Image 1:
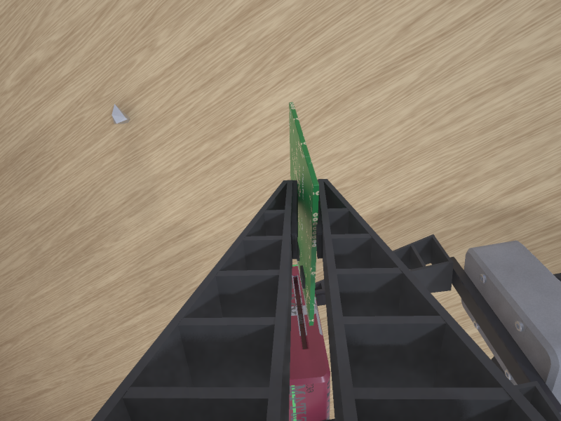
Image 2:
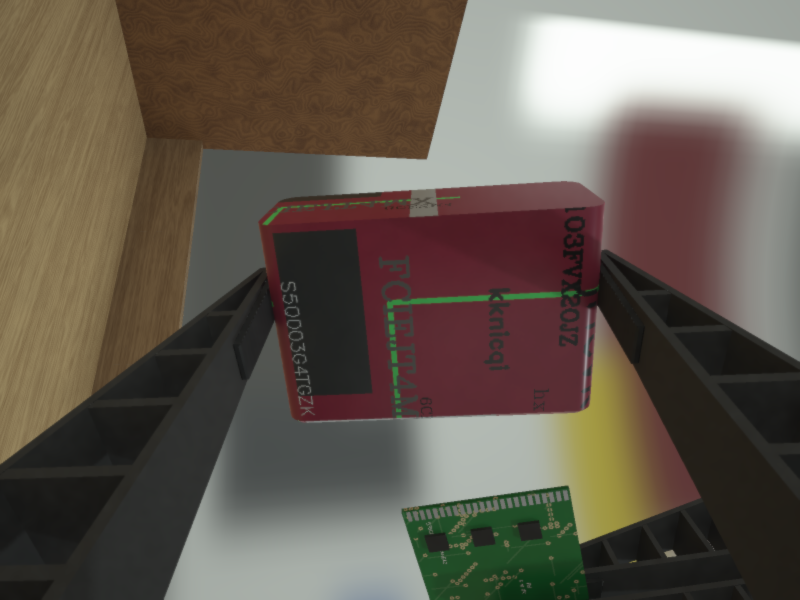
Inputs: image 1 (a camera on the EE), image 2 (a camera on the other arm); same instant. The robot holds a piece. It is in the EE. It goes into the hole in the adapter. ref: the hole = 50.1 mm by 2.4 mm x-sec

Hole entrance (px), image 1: (299, 307)
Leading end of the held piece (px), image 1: (301, 275)
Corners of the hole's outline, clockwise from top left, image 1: (292, 275), (297, 274), (307, 348), (302, 348)
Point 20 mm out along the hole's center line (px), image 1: (298, 277)
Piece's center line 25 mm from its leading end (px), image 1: (301, 234)
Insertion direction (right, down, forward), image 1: [0.05, 0.86, 0.51]
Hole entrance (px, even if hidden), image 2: (427, 401)
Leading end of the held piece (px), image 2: (482, 498)
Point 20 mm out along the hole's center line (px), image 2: (430, 461)
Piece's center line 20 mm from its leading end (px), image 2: (495, 549)
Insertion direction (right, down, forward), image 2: [-0.07, -0.92, -0.38]
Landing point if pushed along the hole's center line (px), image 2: (481, 400)
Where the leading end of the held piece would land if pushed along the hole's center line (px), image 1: (303, 330)
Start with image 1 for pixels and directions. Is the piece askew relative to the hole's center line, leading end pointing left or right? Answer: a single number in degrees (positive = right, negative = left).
-1.3
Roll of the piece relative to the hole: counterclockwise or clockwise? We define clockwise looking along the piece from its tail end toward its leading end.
Counterclockwise
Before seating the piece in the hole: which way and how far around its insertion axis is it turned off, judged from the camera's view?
counterclockwise 2.7°
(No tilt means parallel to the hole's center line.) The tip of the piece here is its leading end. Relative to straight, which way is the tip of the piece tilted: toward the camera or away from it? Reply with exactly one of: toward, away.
away
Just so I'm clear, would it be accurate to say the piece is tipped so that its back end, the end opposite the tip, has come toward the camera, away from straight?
Yes
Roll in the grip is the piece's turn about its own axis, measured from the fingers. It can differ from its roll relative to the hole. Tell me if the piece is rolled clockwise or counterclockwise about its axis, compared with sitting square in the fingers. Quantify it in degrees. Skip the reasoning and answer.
Counterclockwise, 8.4°
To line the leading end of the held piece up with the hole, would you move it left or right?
Left
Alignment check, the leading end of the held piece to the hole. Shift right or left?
Left
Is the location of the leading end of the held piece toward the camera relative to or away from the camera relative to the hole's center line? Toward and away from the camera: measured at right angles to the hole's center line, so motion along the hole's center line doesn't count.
Toward
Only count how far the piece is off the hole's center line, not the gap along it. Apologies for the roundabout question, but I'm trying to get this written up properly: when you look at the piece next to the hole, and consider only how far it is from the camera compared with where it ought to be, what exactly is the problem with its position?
It's too close to the camera
